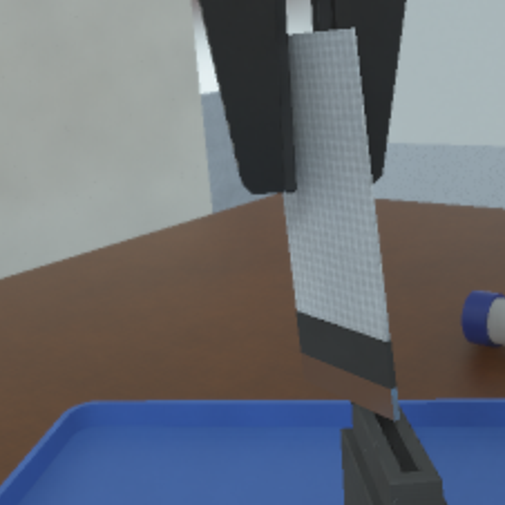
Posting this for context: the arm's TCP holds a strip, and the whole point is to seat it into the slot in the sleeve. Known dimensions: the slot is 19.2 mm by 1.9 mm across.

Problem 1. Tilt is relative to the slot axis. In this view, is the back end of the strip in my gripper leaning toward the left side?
Yes
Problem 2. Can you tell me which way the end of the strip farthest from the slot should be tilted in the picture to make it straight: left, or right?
Right
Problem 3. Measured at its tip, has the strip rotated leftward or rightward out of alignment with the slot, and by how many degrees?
Rightward, 3°
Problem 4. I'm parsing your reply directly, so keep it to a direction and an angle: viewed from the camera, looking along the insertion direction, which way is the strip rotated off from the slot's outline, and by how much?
counterclockwise 30°
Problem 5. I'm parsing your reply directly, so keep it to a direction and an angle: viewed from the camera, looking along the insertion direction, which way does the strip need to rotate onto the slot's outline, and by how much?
clockwise 30°
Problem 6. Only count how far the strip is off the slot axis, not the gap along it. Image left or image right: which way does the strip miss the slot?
Image left
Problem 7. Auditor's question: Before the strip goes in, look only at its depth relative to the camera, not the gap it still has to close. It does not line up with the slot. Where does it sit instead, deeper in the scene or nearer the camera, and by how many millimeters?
Deeper in the scene, 7.7 mm
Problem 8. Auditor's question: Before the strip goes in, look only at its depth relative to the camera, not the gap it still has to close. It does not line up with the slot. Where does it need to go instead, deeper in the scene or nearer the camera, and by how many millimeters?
Nearer the camera, 7.7 mm
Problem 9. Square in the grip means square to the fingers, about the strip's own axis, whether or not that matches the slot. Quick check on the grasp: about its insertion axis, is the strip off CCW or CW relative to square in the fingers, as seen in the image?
CCW
